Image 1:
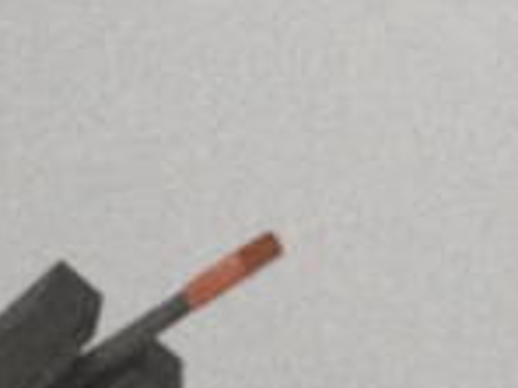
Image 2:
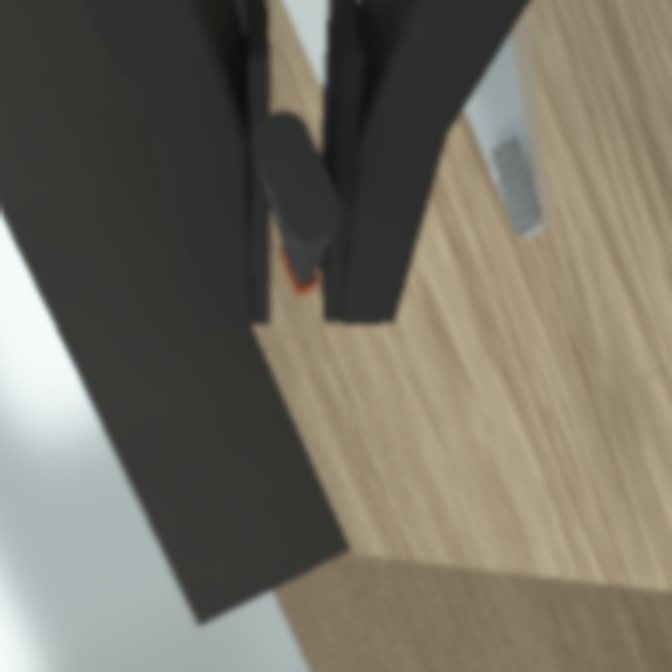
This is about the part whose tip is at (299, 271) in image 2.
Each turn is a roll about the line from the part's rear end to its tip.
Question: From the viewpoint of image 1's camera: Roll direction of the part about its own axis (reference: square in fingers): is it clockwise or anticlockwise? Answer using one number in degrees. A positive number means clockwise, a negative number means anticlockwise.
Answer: 23
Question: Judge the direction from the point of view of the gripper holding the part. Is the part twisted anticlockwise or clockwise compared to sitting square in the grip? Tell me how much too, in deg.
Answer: Anticlockwise, 23°
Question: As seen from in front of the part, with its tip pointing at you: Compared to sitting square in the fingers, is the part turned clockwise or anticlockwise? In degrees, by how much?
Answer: Clockwise, 23°
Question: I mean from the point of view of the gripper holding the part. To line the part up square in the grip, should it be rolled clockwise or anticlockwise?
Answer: Clockwise
